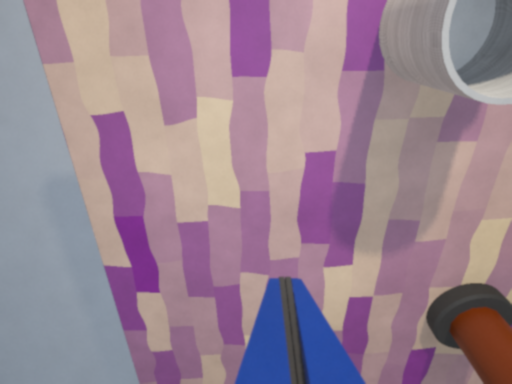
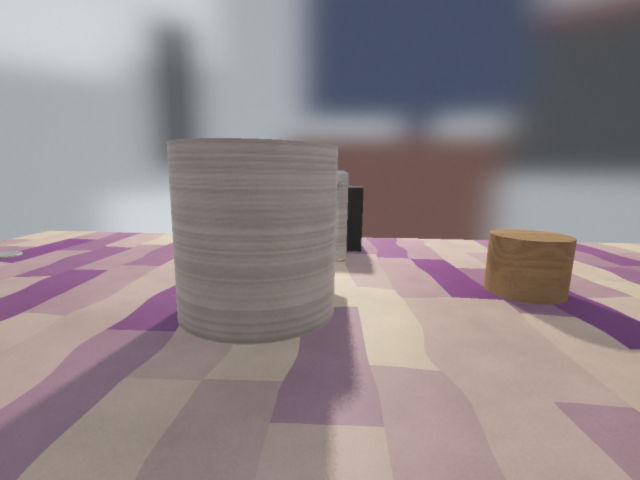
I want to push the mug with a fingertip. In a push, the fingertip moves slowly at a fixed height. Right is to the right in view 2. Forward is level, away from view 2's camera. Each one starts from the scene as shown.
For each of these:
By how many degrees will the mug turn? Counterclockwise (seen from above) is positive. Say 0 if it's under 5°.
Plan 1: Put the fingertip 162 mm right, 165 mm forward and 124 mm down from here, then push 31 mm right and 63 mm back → -28
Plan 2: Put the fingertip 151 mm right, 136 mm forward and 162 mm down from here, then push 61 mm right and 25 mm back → -28
